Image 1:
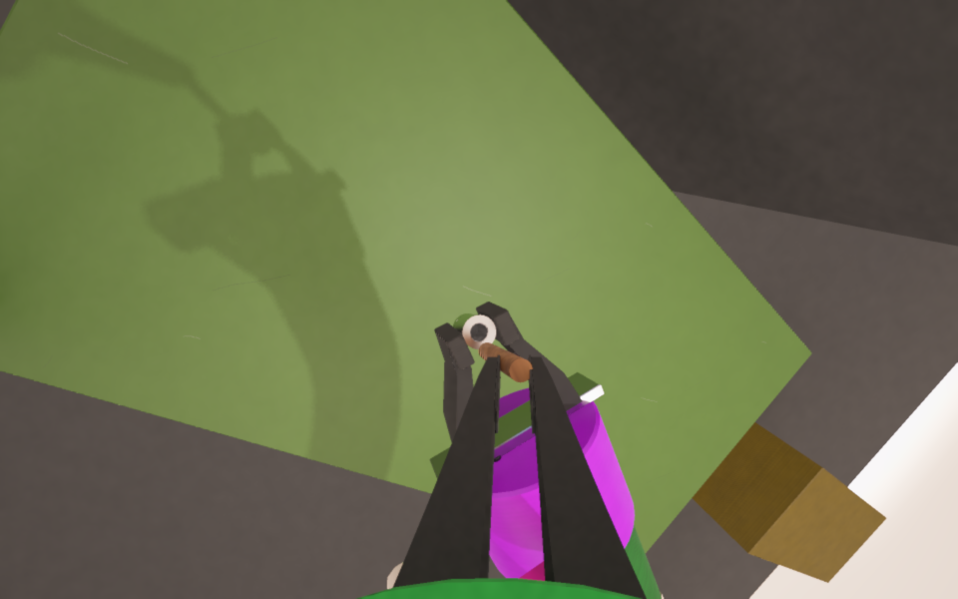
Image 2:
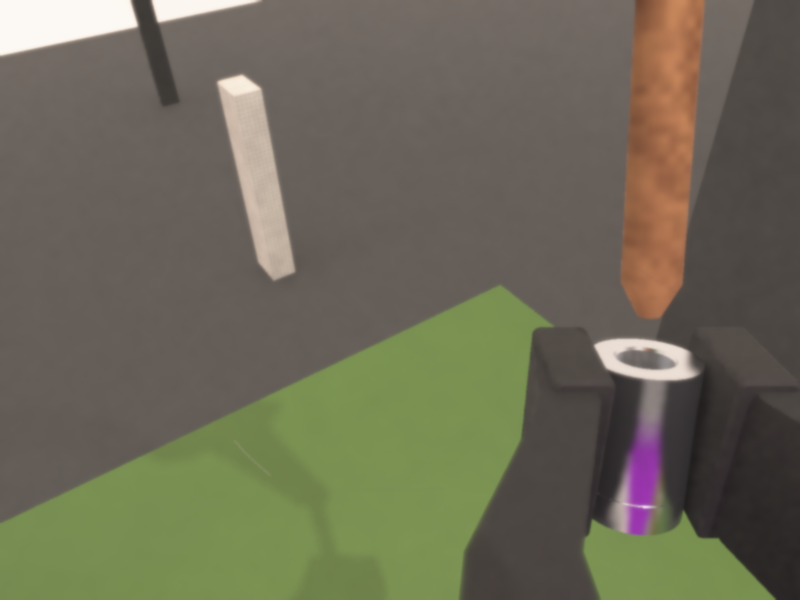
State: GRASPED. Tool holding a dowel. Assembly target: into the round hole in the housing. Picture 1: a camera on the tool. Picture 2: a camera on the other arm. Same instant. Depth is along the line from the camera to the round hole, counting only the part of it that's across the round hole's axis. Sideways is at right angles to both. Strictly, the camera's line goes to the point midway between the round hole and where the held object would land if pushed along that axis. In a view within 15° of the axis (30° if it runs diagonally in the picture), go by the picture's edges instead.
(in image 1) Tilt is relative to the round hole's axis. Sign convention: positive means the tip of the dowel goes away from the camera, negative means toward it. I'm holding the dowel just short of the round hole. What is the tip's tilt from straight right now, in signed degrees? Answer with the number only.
3
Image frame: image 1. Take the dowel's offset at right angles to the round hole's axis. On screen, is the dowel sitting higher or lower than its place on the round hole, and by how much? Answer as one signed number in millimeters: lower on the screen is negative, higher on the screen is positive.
-6 mm
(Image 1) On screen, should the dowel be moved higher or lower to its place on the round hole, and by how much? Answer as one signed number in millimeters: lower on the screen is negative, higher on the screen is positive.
+6 mm
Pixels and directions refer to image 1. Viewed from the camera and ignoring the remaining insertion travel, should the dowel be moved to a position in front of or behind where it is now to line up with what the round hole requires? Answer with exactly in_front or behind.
in_front
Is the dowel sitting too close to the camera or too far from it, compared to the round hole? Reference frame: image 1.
Too far
